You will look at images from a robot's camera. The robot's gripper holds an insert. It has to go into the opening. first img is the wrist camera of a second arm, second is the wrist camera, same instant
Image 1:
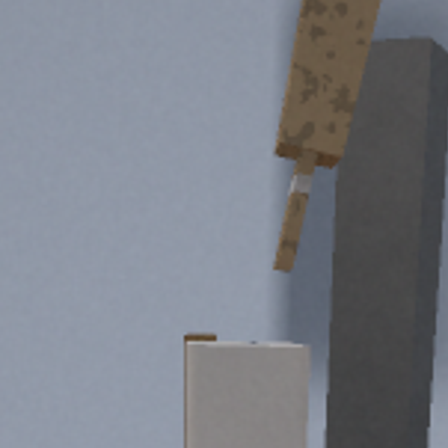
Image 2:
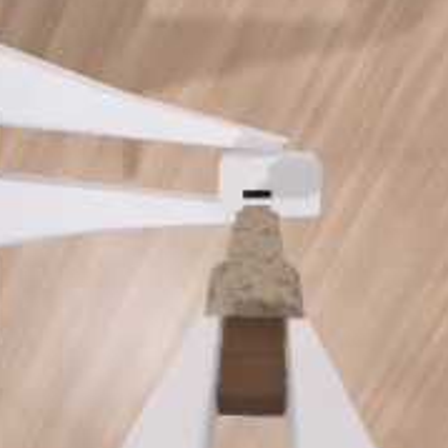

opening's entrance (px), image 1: [260, 343]
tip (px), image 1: [282, 269]
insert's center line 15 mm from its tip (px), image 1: [311, 135]
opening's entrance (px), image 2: [257, 194]
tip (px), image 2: [257, 208]
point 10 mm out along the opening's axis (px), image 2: [257, 199]
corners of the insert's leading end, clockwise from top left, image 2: [242, 204], [271, 205], [271, 212], [242, 212]
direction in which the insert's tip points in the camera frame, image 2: [0.00, -0.46, 0.89]
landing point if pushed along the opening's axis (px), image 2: [257, 204]
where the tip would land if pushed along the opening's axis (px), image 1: [280, 344]

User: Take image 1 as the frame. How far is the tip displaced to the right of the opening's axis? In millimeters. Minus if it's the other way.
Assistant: 2.3

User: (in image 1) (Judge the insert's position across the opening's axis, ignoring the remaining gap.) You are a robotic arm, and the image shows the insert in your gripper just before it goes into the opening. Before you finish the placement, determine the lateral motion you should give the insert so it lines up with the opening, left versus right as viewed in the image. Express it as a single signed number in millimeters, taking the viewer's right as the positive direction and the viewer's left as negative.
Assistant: -2.3 mm

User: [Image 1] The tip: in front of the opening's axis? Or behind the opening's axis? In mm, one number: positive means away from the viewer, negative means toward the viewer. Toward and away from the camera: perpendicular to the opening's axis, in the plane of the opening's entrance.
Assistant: 0.2

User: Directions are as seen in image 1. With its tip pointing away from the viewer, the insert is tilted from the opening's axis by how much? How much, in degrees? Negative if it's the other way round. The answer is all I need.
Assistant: -1

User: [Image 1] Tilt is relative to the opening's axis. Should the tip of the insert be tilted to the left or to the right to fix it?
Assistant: The tip should be tilted to the right.

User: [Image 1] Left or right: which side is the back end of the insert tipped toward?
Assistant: Right

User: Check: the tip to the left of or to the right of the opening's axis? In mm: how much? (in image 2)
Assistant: 0.0 mm
